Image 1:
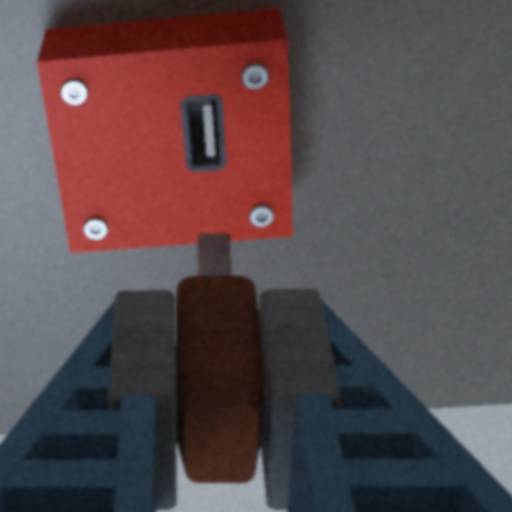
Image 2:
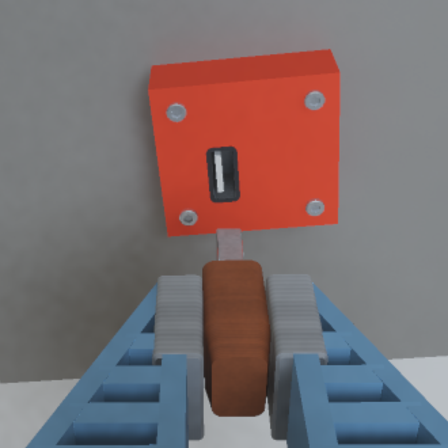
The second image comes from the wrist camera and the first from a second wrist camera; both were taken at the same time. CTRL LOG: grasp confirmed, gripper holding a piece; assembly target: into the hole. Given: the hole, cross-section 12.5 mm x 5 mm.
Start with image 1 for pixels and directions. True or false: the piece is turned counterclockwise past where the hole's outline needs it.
False

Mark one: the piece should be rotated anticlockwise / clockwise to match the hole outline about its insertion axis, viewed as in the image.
anticlockwise

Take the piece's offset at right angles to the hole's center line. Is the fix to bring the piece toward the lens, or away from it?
Toward the lens, 3 mm.

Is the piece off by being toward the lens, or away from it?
Away from the lens, 3 mm.

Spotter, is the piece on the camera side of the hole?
No
